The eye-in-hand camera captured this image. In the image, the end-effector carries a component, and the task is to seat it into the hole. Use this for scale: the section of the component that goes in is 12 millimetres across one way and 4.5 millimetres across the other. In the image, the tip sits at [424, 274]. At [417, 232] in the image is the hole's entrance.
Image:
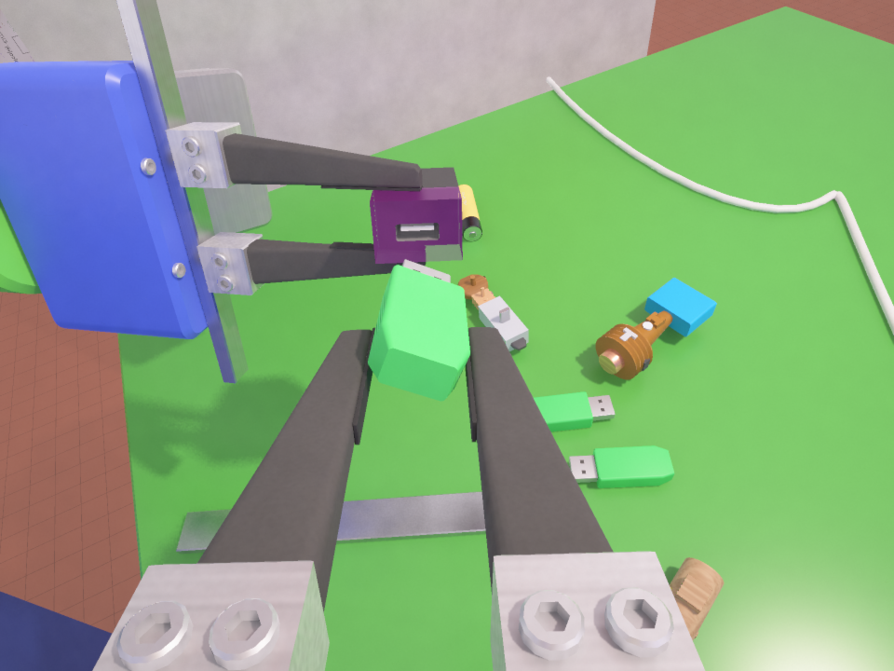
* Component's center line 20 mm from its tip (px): [422, 309]
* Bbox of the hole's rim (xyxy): [395, 222, 439, 241]
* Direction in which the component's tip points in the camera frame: [-0.02, -0.46, 0.89]

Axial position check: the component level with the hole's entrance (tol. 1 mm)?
No
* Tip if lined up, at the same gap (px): [418, 270]
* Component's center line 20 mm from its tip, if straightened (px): [426, 312]
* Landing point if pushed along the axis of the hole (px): [423, 235]

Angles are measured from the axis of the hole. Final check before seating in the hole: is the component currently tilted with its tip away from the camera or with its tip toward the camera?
It is tilted with its tip 2.3° away from the camera.

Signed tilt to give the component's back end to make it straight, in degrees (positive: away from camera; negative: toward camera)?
+2.3°

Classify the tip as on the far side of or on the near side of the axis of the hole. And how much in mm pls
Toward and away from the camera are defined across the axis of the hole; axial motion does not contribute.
1.1 mm to the far side

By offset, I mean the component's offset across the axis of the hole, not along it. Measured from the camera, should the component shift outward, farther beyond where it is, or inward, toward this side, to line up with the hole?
Inward

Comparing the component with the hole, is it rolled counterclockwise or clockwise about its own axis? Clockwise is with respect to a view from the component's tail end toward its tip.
Clockwise

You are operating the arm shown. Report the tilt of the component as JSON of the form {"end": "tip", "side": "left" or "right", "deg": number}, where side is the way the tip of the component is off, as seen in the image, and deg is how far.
{"end": "tip", "side": "right", "deg": 2.3}

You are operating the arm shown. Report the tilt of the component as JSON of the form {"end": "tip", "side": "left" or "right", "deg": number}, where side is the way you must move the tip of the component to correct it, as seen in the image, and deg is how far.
{"end": "tip", "side": "left", "deg": 2.3}

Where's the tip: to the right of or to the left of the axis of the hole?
Right

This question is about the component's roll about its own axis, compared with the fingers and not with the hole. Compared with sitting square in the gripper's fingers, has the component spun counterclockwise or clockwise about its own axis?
Clockwise
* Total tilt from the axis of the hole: 3.2 degrees
